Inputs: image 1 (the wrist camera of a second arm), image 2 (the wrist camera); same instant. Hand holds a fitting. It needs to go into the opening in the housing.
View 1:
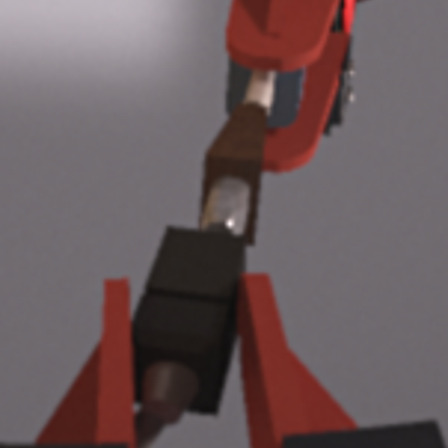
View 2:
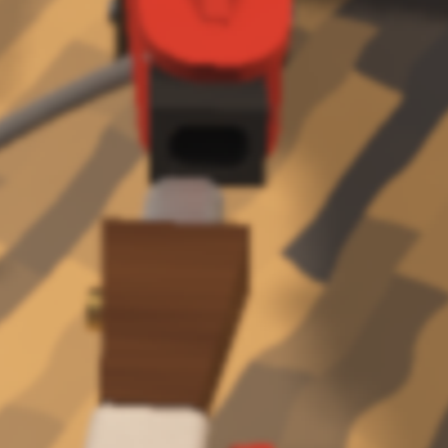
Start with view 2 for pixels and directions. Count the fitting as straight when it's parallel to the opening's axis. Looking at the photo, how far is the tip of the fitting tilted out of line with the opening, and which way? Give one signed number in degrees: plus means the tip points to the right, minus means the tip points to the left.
6°

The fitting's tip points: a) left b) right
b

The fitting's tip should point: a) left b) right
a

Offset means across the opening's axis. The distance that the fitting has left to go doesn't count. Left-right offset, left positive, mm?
3 mm
